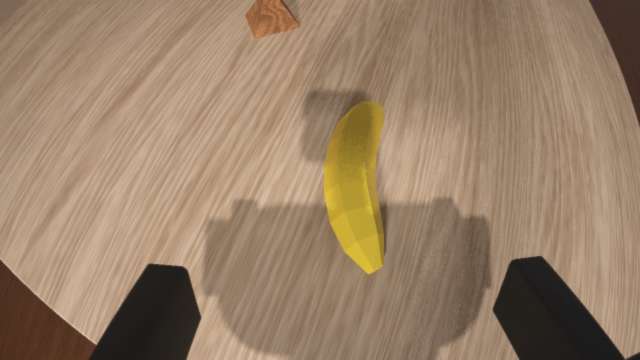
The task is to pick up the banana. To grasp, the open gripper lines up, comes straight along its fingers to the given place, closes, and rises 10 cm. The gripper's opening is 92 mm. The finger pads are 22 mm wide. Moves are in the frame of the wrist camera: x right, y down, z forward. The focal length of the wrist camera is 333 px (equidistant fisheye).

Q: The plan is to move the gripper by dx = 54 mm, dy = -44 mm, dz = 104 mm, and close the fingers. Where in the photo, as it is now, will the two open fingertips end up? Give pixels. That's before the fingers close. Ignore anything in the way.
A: (350, 161) and (491, 162)

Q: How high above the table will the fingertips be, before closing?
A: 15 mm

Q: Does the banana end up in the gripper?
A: No

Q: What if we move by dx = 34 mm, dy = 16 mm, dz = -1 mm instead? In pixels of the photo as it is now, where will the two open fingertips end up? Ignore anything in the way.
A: (311, 346) and (568, 314)

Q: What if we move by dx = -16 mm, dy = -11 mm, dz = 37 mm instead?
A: (189, 235) and (418, 235)

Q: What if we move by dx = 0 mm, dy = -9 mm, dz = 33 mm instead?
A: (225, 243) and (459, 239)

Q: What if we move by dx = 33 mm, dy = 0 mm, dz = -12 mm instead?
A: (305, 312) and (593, 280)

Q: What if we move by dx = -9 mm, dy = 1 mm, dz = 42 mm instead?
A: (211, 261) and (429, 260)
